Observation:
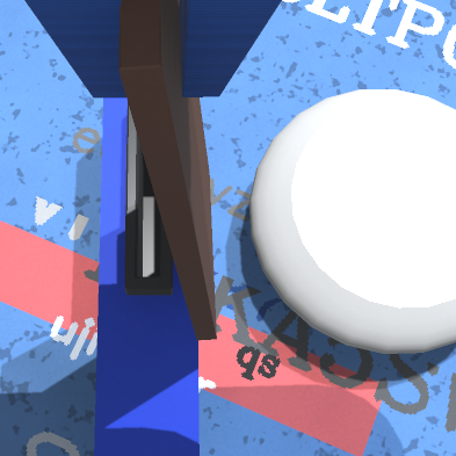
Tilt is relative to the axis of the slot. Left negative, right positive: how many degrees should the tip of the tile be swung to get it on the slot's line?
-8°
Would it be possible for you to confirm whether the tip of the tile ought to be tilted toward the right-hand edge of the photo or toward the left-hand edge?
It ought to be tilted toward the left-hand edge.
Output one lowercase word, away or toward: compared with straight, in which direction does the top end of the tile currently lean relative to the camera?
away
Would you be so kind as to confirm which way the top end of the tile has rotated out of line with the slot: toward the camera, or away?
Away
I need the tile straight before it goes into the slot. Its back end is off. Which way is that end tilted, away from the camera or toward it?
Away from the camera.
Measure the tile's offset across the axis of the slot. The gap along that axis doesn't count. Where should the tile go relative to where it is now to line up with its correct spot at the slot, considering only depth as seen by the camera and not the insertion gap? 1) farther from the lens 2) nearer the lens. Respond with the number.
1
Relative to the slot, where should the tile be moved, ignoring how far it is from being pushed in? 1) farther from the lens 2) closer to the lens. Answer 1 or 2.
1
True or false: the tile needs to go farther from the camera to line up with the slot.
True
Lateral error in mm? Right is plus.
12.7 mm
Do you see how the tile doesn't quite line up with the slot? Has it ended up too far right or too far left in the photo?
It's ended up too far right.
